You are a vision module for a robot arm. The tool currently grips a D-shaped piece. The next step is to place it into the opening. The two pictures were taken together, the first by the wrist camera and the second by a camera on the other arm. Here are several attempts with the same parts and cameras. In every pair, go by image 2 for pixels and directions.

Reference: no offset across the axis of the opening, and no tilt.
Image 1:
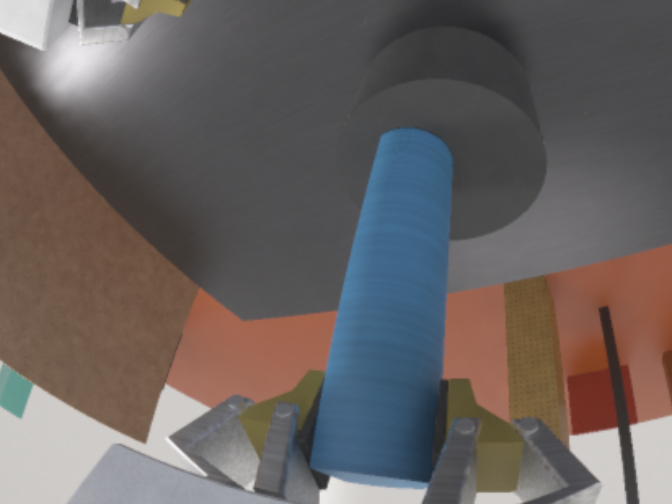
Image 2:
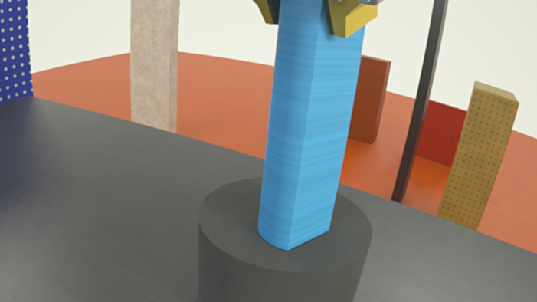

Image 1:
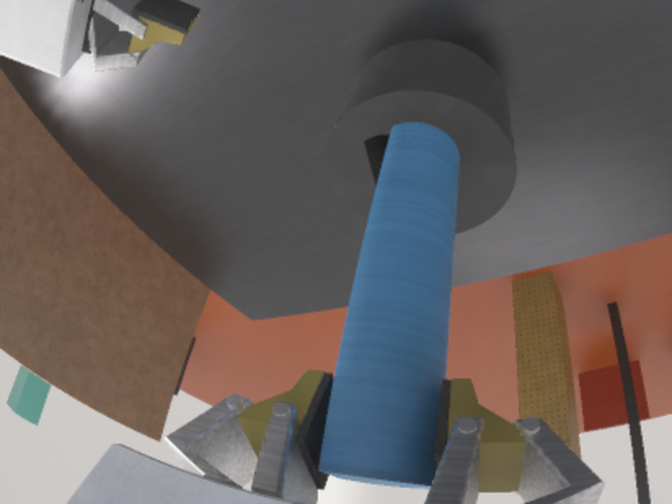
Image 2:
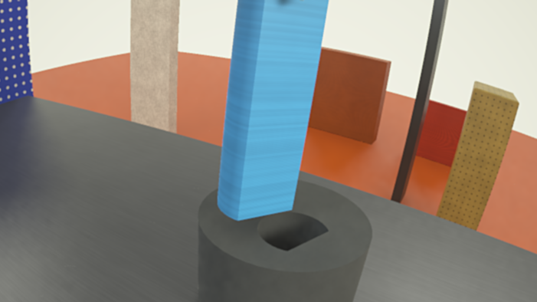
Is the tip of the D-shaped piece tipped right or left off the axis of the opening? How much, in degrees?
left, 2 degrees
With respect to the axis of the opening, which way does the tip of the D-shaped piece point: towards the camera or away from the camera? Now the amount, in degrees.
0 degrees
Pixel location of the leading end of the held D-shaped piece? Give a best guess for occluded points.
x=254, y=204
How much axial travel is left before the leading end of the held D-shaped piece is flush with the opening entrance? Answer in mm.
13.4 mm

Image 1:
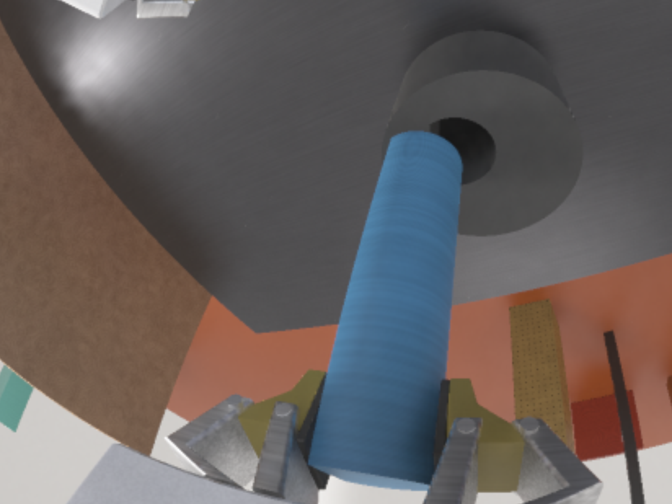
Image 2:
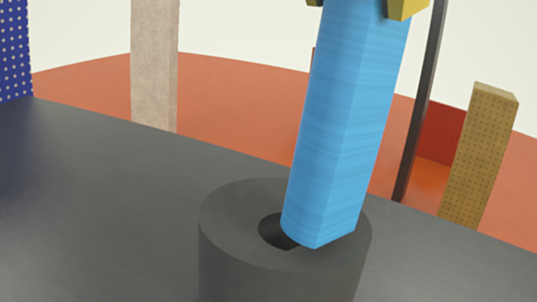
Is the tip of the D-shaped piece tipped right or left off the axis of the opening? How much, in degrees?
left, 3 degrees
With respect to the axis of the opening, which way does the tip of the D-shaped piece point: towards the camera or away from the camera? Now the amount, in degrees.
towards, 1 degree
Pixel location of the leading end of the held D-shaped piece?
x=318, y=228
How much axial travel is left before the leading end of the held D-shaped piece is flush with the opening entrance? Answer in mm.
10.8 mm
